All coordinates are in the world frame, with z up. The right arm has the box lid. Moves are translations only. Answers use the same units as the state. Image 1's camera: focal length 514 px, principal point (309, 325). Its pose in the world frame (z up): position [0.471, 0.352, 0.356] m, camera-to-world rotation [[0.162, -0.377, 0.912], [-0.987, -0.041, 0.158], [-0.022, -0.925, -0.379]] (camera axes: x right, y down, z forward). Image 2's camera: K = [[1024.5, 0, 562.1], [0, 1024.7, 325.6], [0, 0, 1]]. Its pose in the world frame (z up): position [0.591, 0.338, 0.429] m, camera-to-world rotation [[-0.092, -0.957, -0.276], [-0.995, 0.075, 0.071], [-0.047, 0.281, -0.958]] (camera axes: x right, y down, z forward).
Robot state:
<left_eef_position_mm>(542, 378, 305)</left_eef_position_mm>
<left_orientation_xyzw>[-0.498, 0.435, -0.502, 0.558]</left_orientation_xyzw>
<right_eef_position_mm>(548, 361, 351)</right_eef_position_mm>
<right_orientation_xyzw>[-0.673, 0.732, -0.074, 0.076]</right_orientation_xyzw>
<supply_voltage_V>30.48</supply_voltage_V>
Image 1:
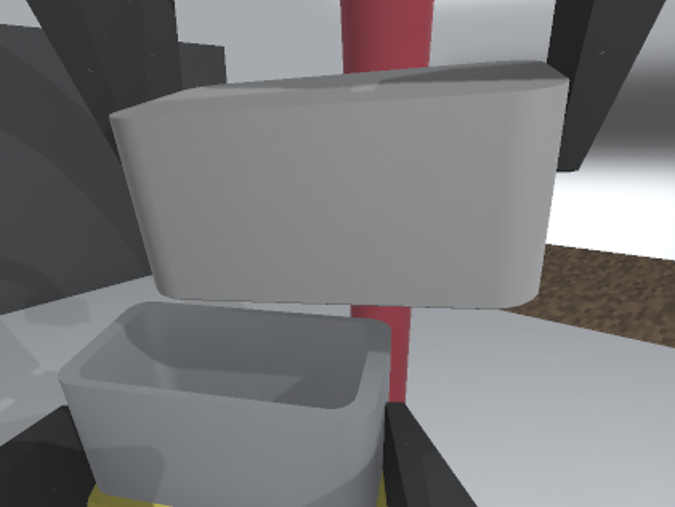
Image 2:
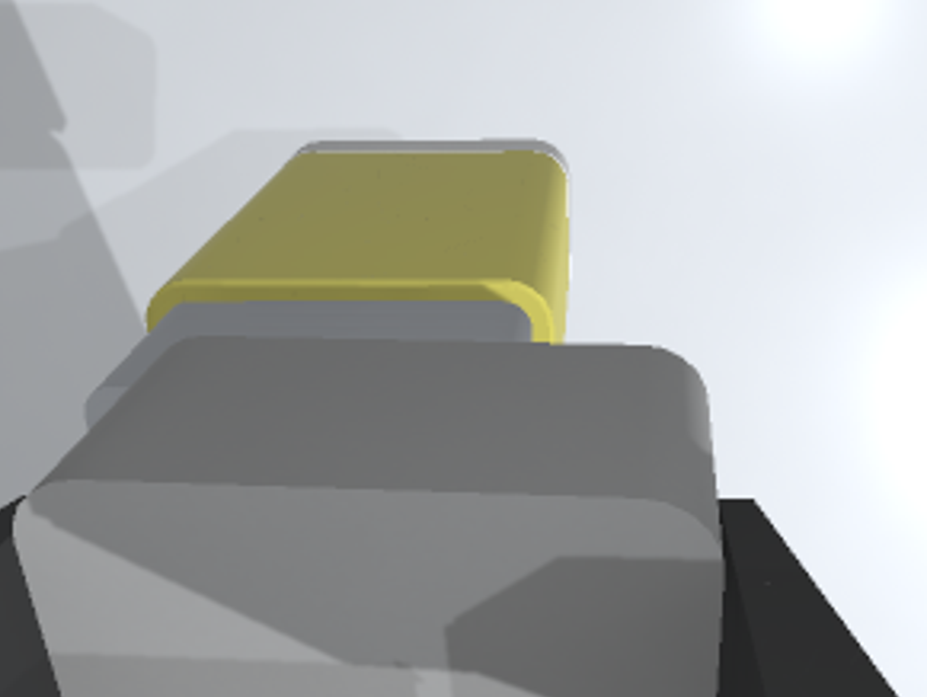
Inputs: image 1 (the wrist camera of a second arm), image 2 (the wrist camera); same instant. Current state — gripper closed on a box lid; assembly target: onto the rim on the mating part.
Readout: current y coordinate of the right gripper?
361

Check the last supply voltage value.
30.48 V

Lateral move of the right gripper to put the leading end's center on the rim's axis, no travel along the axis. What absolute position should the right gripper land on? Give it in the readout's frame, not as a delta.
(540, 379, 350)

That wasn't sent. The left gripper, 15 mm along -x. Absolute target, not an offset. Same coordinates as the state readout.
(527, 378, 305)
